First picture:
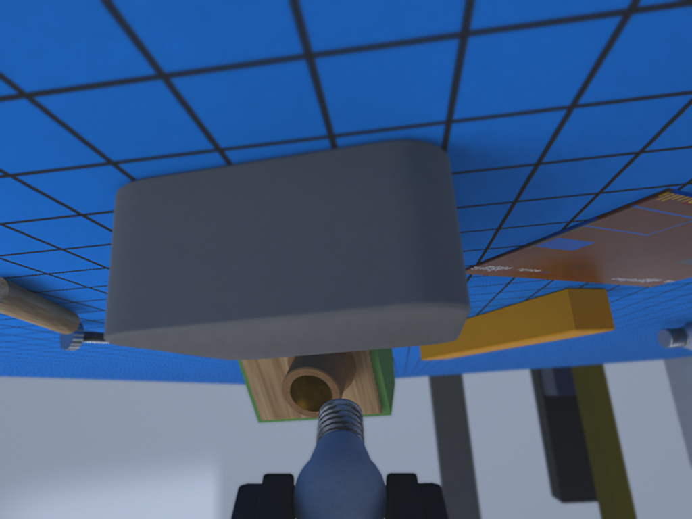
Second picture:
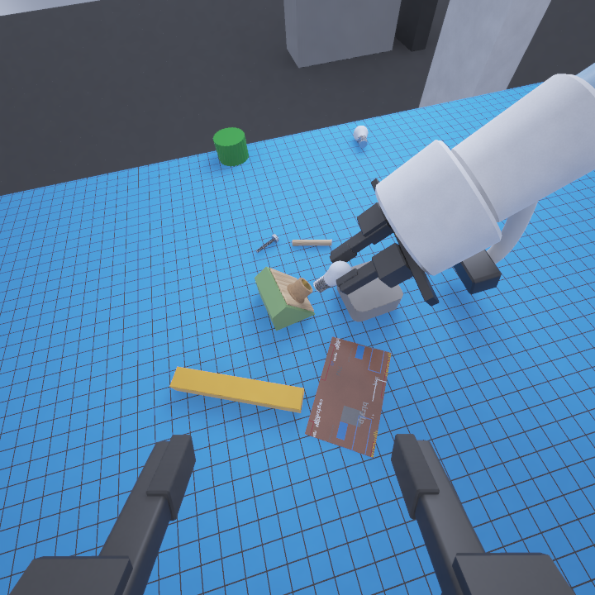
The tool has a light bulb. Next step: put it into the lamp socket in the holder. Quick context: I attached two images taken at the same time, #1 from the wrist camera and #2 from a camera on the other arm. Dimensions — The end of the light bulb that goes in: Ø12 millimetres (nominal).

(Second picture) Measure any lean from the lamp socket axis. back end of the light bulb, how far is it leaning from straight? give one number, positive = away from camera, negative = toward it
-8.4°
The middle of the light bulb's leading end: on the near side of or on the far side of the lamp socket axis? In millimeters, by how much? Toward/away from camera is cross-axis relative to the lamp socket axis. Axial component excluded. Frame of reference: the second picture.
near side, 6 mm
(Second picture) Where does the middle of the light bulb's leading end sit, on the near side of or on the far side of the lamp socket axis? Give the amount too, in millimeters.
near side, 6 mm
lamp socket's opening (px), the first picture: (310, 393)
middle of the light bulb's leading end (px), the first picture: (340, 415)
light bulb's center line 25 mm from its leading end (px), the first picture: (340, 498)
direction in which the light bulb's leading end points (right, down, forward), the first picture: [-0.01, -0.39, 0.92]
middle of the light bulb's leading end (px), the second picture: (317, 287)
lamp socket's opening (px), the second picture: (306, 284)
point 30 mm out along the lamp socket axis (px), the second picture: (331, 263)
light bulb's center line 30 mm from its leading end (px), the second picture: (345, 269)
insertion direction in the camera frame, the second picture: [-0.71, 0.60, 0.38]
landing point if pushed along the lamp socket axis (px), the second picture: (310, 293)
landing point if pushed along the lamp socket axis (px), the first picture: (345, 394)
